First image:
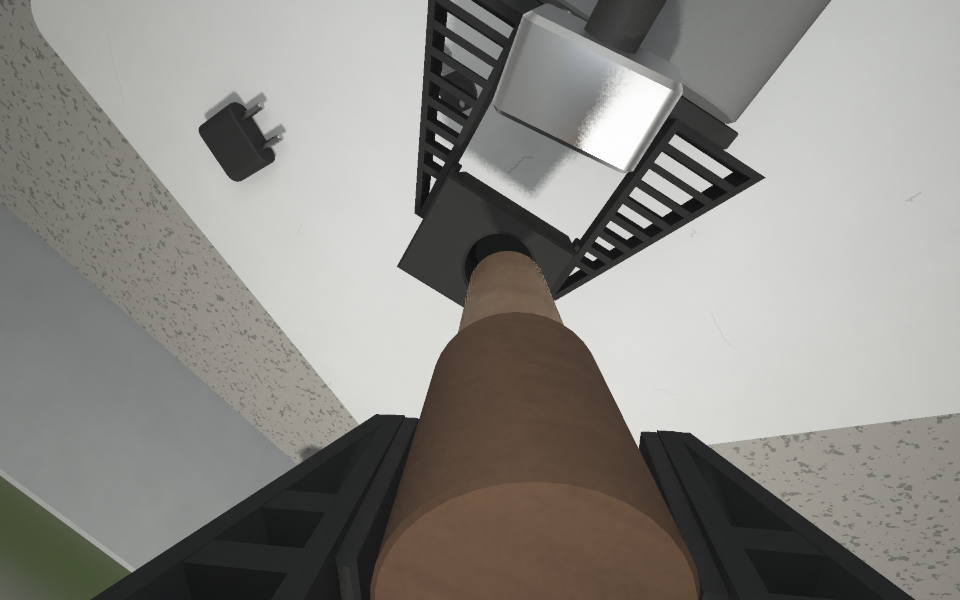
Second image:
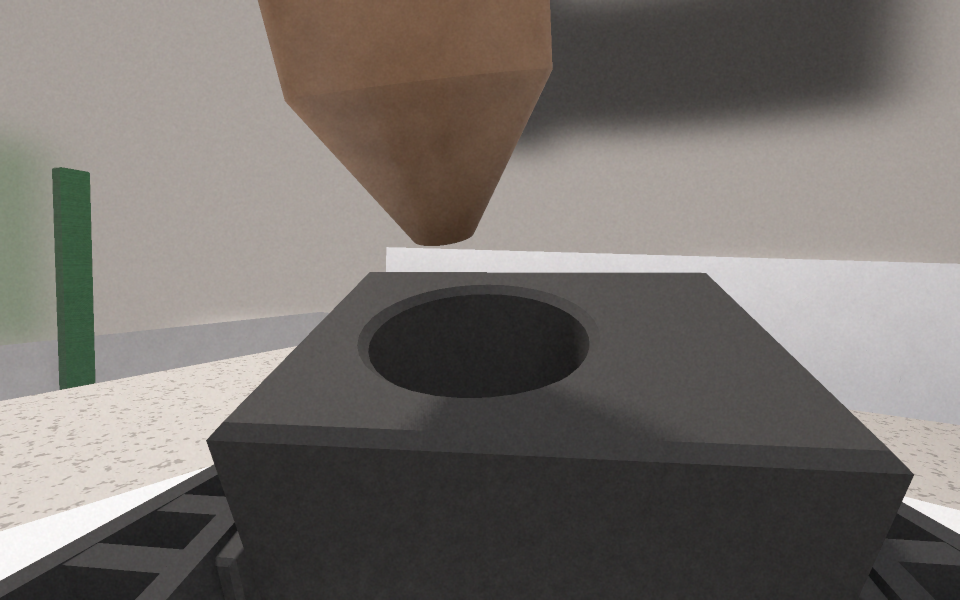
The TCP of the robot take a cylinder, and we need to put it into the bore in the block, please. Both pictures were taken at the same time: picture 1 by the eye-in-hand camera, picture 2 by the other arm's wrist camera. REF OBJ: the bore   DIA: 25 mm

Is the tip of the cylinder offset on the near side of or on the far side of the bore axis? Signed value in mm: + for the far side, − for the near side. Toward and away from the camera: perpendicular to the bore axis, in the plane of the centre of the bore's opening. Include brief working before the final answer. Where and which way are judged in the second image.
The second image: tip at (443, 236), bore at (478, 327)
The first image: tip at (506, 277), bore at (498, 269)
Let g be the gap along the axis, d the offset away from the second image's camera, and s the offset to the right in the second image
s ≈ -3.2 mm
In the second image it looks 9.5 mm out along the axis: 0.89 g + 0.45 d + 0.02 s = 9.5
In the first image it looks 1.8 mm out along the axis: 0.23 g + 0.97 d - 0.07 s = 1.8
Solving: g = 11.3 mm, d = -1.0 mm
=> -1.0
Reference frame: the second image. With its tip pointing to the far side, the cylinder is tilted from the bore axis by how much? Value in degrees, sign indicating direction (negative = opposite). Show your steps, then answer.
Tip at (443, 236)
10 mm back along its center line: (428, 132)
If it were straight, that would be at (436, 131)
The difference has a component of 0.2 px to the near side
At about 0.67 px/mm, that's 0.2 / 0.67 = 0.3 mm
Its tail end leans asin(0.3 / 10) = 2° that way, so its tip points to the far side
=> 2
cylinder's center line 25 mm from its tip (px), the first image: (508, 299)
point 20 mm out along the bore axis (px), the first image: (494, 283)
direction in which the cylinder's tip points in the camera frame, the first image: [0.04, -0.30, 0.95]
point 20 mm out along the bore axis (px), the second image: (470, 143)
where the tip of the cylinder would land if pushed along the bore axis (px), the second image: (450, 333)
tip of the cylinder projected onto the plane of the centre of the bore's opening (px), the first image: (508, 269)
